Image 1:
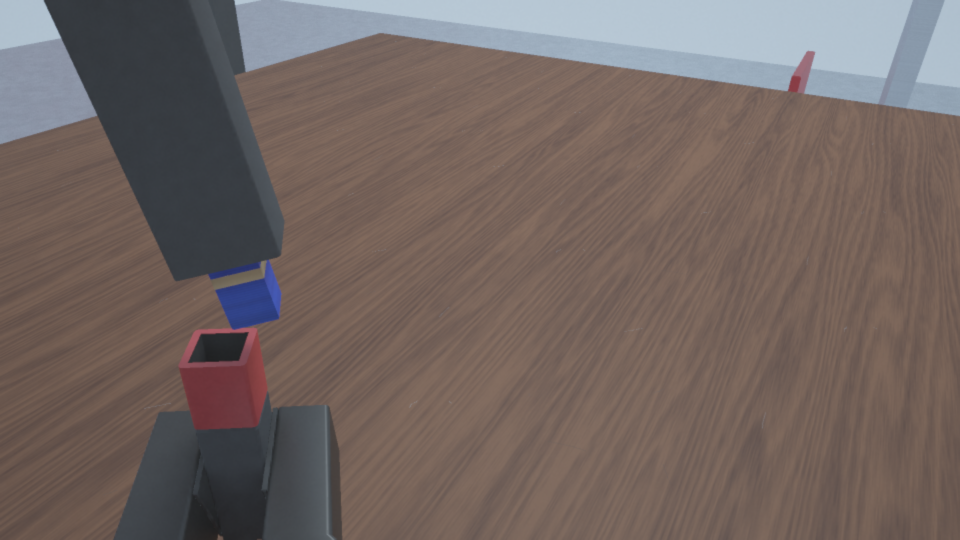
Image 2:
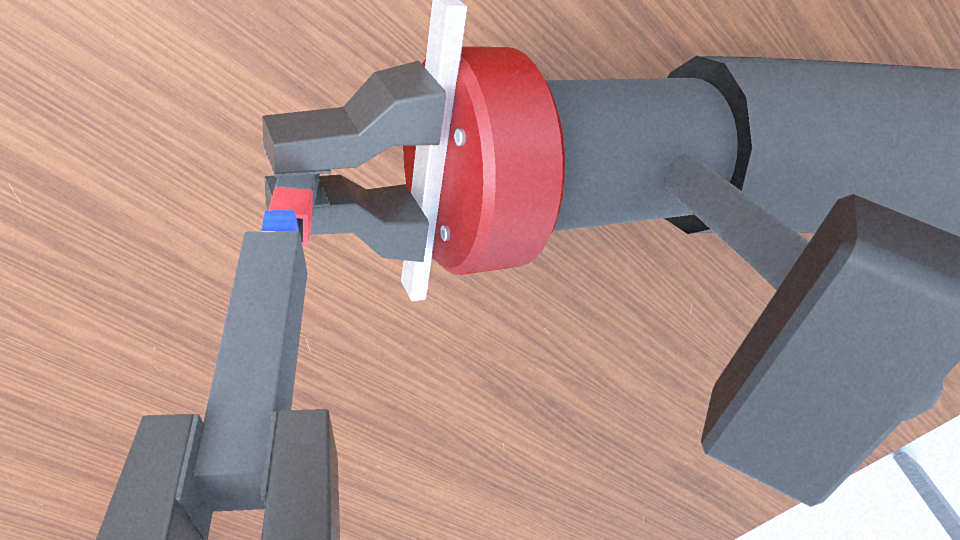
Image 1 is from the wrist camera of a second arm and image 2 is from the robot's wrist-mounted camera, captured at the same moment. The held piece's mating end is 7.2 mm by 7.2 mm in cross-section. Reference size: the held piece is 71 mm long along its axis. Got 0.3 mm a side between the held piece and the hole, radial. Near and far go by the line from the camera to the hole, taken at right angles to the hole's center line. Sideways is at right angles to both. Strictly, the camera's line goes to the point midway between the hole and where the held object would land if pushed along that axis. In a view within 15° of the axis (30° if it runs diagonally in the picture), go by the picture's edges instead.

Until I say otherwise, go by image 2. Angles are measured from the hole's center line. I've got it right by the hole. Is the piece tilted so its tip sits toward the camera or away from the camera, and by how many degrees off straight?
Tip toward the camera, 10°
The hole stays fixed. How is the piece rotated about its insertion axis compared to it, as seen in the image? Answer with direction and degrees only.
counterclockwise 6 degrees
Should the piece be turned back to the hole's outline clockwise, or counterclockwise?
clockwise
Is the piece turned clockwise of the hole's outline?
No.
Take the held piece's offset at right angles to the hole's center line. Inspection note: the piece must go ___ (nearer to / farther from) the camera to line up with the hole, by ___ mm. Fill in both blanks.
Farther from, 6.5 mm
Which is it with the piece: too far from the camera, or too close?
Too close to the camera, 6.5 mm.
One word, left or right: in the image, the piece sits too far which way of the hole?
left
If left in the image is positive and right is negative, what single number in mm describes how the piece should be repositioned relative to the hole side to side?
-1.9 mm
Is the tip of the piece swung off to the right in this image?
No.
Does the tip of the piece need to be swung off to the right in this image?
Yes.
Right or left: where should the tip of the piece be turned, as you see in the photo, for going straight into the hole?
right
